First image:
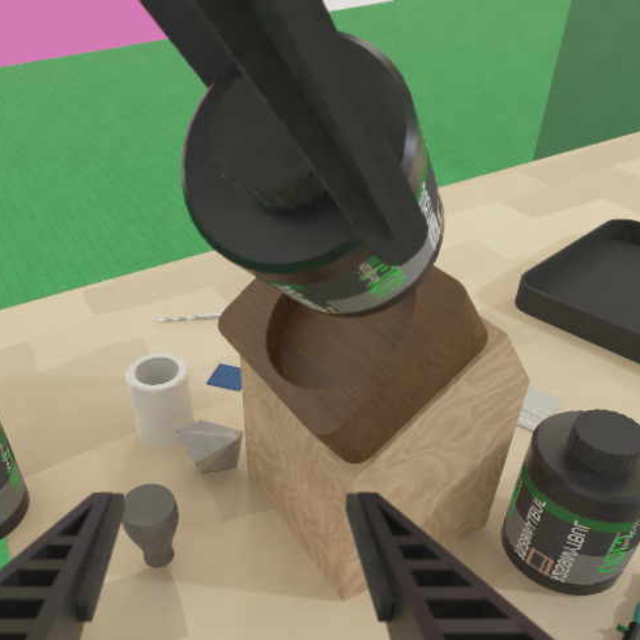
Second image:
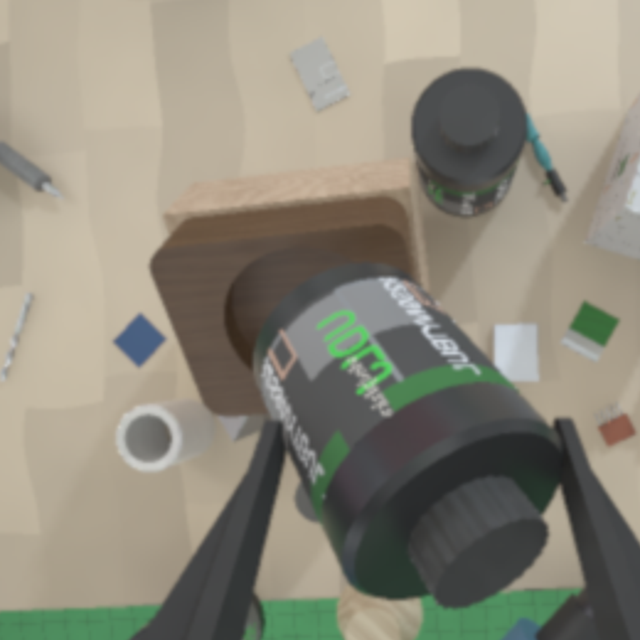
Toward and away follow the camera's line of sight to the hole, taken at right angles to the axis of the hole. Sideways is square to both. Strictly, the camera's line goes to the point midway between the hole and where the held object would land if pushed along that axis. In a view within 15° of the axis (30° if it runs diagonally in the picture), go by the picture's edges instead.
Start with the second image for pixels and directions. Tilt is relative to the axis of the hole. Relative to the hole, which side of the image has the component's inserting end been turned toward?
Left
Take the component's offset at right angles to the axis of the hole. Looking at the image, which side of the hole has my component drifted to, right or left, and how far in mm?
Right, 12.7 mm
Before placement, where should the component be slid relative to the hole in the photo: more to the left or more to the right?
It should be slid more to the left.
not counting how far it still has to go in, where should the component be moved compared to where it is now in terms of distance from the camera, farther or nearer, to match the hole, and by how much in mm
farther, 26.1 mm
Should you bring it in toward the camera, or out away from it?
Out away from it
